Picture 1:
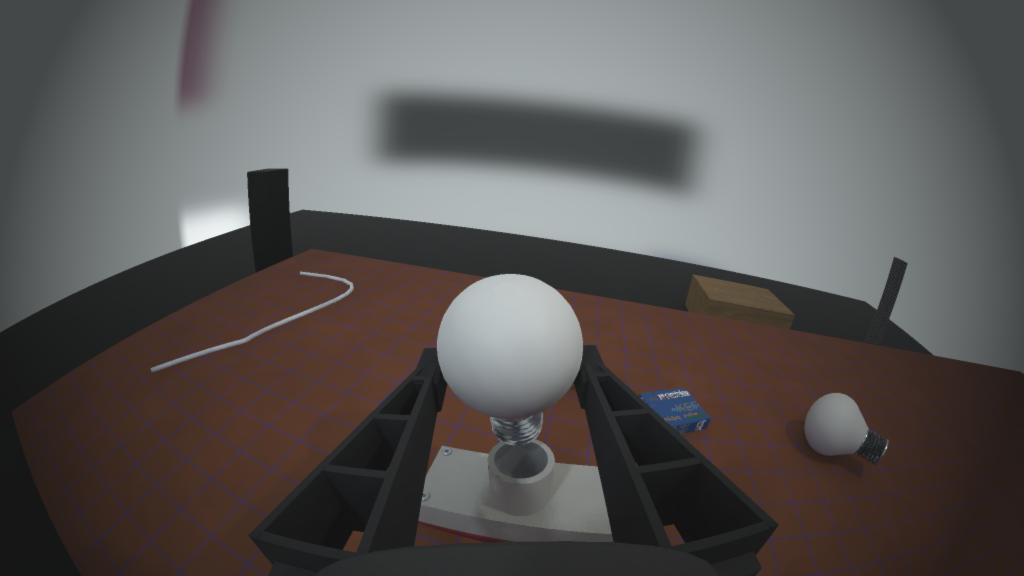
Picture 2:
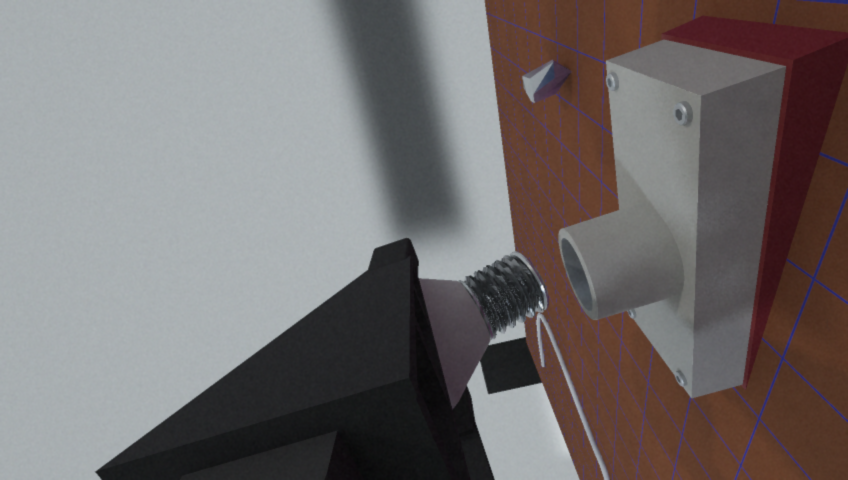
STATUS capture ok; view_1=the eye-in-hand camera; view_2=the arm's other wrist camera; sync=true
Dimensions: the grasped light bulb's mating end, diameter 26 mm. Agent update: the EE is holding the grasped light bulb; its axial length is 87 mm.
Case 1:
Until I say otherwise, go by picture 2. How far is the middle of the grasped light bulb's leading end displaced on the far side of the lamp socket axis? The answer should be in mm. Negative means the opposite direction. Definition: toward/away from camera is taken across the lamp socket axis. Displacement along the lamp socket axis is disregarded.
9.1

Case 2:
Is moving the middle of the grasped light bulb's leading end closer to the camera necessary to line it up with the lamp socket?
yes

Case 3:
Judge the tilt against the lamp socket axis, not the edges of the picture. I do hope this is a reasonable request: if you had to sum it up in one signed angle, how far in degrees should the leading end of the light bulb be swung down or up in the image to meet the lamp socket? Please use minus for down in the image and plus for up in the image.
-11°

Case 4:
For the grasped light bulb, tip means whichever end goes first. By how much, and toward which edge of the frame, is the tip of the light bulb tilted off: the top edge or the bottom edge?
11° toward the top edge

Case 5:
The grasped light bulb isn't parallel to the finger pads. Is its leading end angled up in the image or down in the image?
up

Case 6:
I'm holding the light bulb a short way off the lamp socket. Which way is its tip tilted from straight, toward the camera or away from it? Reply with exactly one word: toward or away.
away
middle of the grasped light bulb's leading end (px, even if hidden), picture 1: (517, 425)
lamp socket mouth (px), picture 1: (521, 458)
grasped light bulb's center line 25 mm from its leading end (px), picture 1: (514, 397)
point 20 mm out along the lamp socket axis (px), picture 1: (521, 430)
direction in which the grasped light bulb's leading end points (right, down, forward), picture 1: [0.06, 0.79, 0.61]
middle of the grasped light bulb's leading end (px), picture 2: (530, 279)
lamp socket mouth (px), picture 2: (576, 274)
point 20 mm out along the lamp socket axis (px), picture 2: (522, 291)
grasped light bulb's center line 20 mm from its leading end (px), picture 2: (485, 303)
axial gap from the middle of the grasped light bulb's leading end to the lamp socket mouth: 15.0 mm
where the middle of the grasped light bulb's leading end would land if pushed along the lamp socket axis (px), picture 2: (568, 267)
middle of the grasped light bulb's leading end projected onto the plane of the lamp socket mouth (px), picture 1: (517, 446)
